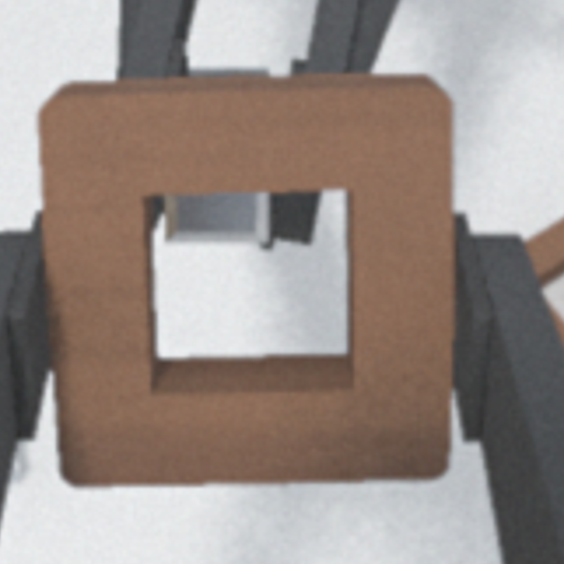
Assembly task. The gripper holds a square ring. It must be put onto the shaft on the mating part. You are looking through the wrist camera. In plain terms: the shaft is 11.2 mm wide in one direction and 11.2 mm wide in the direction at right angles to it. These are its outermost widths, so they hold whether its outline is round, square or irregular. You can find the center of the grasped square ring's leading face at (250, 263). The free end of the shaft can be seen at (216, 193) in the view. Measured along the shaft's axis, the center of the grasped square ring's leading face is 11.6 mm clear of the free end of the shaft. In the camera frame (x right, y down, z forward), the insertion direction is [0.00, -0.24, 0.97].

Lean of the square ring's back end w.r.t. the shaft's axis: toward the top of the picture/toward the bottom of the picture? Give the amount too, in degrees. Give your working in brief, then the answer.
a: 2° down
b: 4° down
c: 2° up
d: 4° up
Leading end at (250, 263)
10 mm back along its center line: (250, 287)
If it were straight, that would be at (251, 280)
The difference has a component of 7.1 px toward the bottom of the picture
At about 10.44 px/mm, that's 7.1 / 10.44 = 0.7 mm
Its back end leans asin(0.7 / 10) = 4° that way, so its leading end points toward the top of the picture
So: b
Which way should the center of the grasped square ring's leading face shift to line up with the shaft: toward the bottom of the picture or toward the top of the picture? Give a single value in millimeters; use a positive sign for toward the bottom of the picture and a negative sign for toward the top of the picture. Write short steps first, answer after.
Leading end at (250, 263), shaft at (216, 193)
Gap along the axis ≈ 11.6 mm
Pushed straight on, it lands at (249, 245)
Its miss has a component of 52.3 px toward the bottom of the picture
Scale that way ≈ 9.24 px/mm
Offset = 52.3 / 9.24 = 5.7 mm
So: -5.7
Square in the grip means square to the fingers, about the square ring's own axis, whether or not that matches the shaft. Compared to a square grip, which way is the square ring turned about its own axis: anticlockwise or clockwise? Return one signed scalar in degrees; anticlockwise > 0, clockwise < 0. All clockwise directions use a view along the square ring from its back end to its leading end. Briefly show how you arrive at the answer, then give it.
Across its leading end, its midline runs from (62, 268) to (438, 259)
Square in the fingers, that would run from (62, 262) to (438, 264)
So it's rolled about 2° anticlockwise
So: 2
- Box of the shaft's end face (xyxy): [176, 153, 256, 232]
